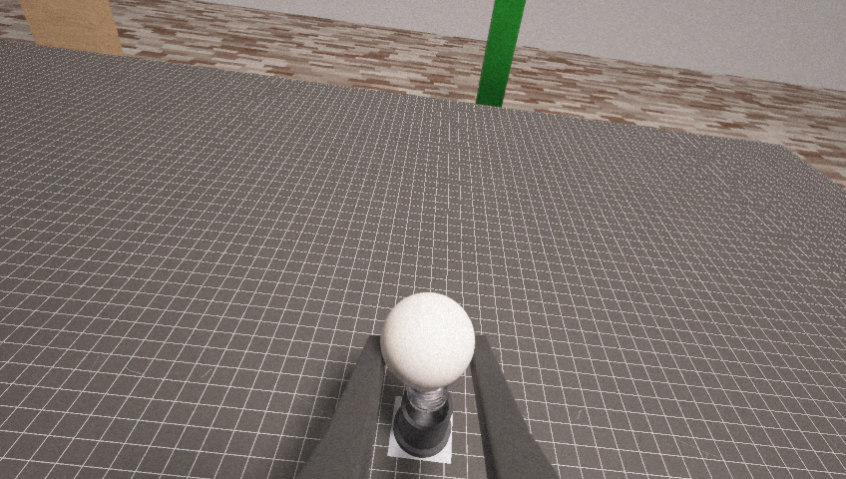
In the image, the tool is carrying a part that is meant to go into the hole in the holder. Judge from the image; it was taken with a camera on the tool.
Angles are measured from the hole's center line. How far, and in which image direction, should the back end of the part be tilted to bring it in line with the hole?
6.5° to the right
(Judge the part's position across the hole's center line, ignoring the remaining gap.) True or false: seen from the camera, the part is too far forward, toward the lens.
False
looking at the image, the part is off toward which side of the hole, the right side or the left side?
the left side
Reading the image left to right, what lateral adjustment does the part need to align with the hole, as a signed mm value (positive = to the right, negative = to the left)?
+0.9 mm
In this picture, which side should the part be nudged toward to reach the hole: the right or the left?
It should be nudged toward the right.
